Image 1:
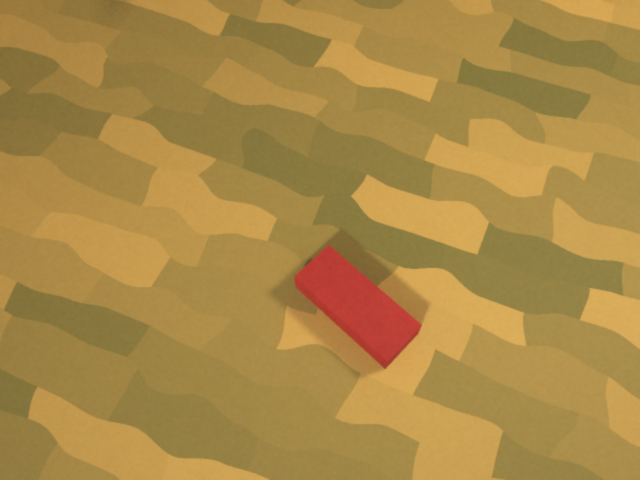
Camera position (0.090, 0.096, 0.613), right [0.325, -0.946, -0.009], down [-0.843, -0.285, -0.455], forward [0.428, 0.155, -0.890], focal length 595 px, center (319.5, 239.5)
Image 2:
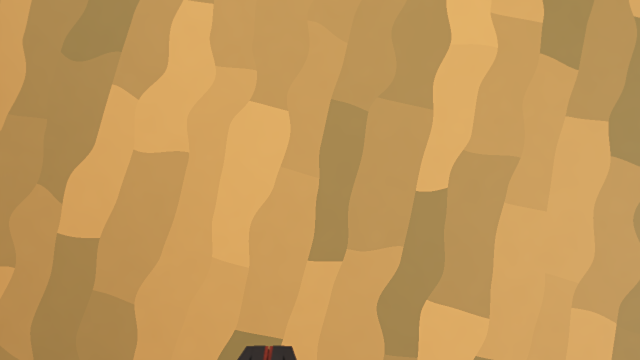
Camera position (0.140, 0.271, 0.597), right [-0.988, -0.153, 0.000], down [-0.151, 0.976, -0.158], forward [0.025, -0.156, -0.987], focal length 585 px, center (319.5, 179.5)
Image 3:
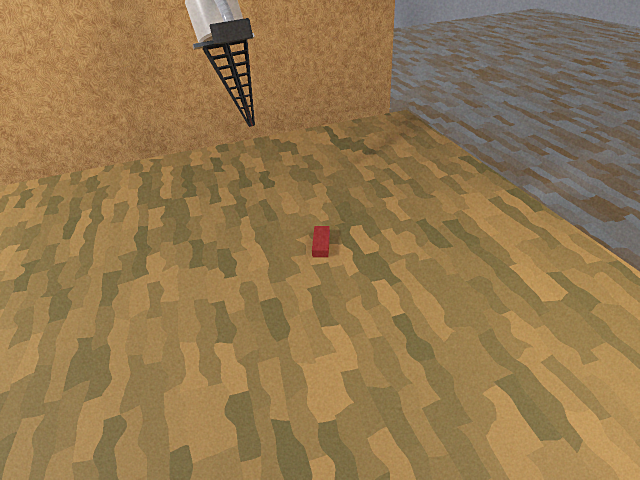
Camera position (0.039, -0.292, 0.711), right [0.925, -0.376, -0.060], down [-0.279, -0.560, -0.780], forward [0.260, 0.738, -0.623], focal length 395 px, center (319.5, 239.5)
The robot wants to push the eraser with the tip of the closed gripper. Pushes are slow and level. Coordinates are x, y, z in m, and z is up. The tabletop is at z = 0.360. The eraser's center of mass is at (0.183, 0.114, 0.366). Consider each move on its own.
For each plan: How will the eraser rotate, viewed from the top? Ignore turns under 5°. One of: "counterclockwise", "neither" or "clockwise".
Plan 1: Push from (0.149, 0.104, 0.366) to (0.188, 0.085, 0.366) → counterclockwise
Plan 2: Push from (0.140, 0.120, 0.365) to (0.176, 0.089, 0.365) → counterclockwise
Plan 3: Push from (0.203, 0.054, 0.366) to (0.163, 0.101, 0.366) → clockwise
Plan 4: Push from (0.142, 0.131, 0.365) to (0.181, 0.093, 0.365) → counterclockwise
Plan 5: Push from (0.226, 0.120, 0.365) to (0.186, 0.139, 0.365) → counterclockwise
